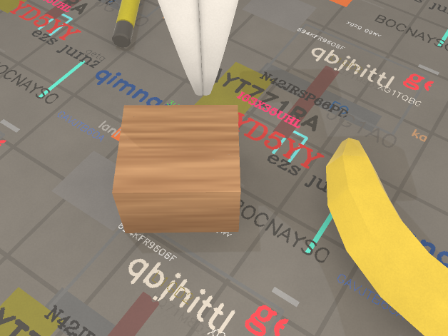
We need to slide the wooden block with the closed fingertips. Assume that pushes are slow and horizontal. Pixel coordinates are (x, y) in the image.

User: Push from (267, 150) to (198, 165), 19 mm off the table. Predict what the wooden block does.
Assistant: It slides along with almost no turn.
